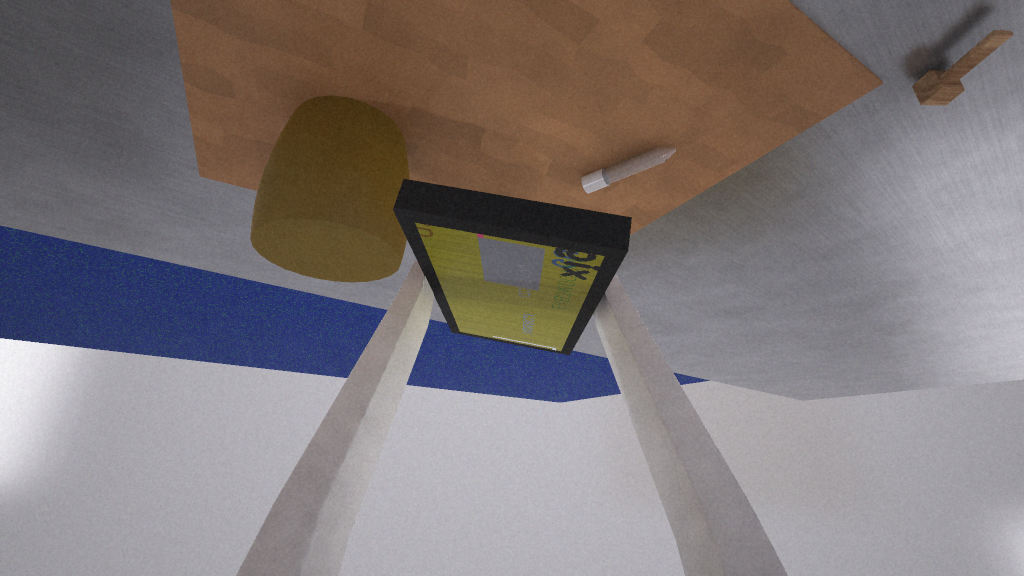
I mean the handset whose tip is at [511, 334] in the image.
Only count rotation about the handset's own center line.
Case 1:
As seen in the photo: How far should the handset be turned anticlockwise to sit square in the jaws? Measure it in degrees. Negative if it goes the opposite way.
11
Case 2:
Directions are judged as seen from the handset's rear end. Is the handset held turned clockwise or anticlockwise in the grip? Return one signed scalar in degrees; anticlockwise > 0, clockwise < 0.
-11
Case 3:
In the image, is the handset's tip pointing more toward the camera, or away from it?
Away
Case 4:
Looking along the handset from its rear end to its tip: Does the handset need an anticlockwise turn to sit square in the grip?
Yes
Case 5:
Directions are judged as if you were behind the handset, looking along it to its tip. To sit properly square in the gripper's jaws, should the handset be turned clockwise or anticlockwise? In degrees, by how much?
Anticlockwise, 11°
